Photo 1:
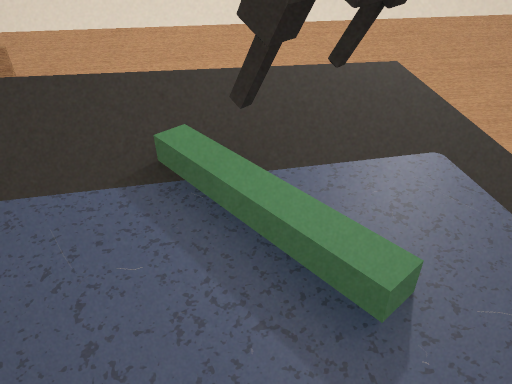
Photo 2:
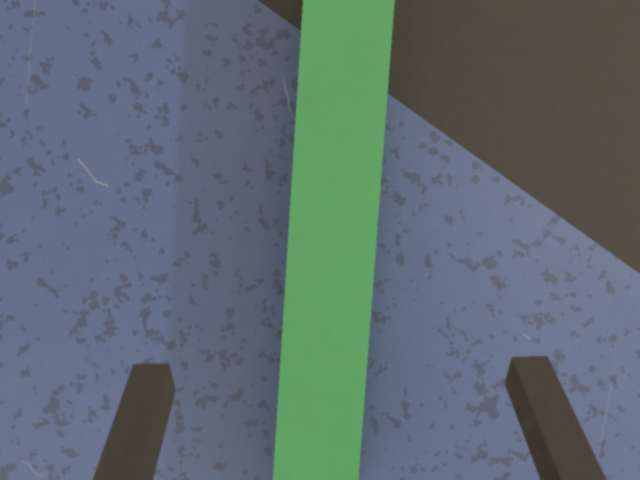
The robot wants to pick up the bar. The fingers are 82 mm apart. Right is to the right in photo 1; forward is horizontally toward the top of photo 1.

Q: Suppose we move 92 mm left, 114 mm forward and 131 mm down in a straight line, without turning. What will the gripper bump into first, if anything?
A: The table
